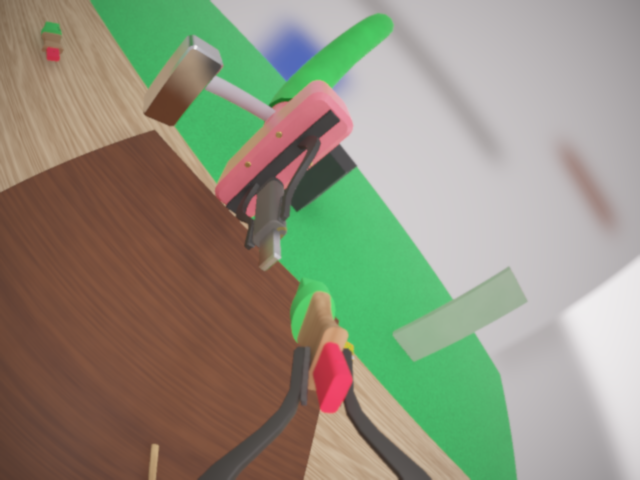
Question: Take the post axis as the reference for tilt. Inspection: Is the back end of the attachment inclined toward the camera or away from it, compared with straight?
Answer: The back end is inclined 22° toward the camera.

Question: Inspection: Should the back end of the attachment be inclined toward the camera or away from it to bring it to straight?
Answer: The back end should be inclined 22° away from the camera.

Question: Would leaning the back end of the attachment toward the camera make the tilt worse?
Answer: Yes

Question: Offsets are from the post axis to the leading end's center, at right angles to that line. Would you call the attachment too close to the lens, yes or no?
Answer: No

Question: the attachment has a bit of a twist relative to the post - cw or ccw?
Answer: ccw

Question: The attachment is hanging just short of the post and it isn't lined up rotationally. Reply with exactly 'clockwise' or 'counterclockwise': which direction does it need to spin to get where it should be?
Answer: clockwise

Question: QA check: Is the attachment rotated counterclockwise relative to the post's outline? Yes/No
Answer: Yes

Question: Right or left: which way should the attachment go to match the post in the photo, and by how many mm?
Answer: Left, 16.4 mm

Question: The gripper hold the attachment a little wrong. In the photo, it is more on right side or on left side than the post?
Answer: Right side

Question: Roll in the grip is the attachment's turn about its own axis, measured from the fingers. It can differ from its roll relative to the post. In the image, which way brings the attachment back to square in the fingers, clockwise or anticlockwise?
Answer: anticlockwise

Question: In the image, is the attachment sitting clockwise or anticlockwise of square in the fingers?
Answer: clockwise

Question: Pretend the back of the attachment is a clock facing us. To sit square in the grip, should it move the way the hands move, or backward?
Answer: It should move backward, 18°.
